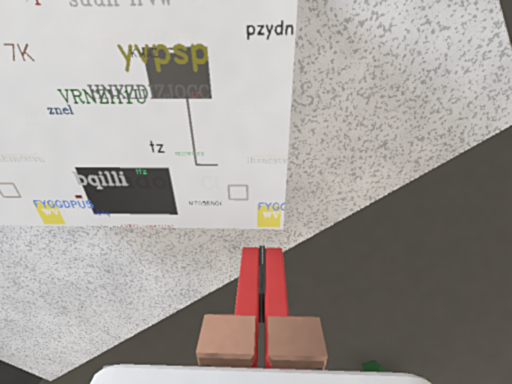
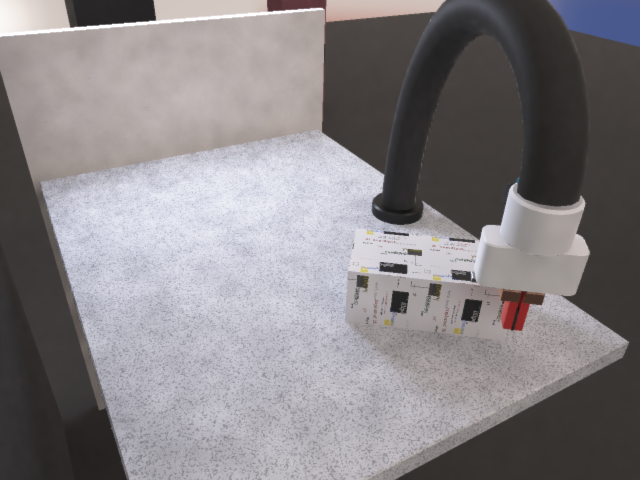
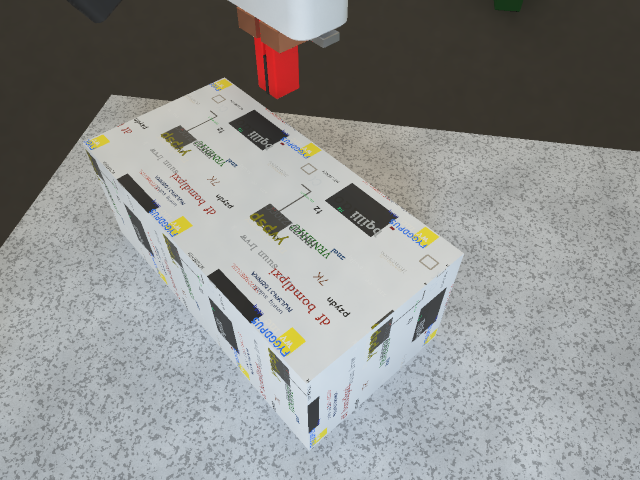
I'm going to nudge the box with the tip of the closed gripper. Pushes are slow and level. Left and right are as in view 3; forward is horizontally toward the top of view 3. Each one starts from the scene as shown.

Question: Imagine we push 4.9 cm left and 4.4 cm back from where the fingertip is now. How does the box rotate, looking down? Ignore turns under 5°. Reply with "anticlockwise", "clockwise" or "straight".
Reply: anticlockwise

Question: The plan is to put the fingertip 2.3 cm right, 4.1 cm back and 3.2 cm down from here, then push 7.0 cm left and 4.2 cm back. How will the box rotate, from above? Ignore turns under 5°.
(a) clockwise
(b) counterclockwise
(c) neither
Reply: b

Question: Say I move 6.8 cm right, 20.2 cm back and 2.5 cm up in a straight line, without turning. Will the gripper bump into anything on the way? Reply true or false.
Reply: true

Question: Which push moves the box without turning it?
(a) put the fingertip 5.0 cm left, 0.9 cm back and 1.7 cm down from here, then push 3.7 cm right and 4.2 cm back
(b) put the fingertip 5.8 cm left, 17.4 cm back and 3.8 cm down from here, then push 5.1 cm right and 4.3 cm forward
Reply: (b)

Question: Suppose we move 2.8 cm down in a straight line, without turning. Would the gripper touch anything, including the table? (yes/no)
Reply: no

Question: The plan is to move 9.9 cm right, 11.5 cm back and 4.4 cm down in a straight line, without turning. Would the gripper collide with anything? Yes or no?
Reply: No

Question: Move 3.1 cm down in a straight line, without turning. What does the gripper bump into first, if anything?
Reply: Nothing
